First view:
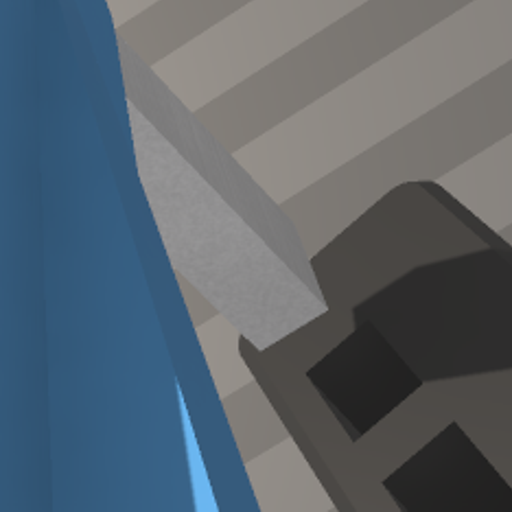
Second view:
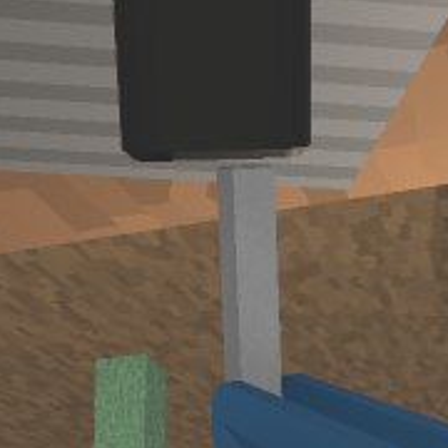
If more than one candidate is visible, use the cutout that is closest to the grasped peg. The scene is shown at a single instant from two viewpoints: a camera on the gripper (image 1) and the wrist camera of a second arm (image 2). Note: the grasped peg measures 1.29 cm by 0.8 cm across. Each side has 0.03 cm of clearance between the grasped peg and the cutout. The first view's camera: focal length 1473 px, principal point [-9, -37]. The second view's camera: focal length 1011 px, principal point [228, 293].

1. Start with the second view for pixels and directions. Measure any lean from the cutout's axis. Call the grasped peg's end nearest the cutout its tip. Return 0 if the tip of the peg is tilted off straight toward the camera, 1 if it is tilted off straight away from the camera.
1
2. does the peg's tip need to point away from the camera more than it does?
no
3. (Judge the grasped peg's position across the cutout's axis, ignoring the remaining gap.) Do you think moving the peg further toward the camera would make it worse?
No
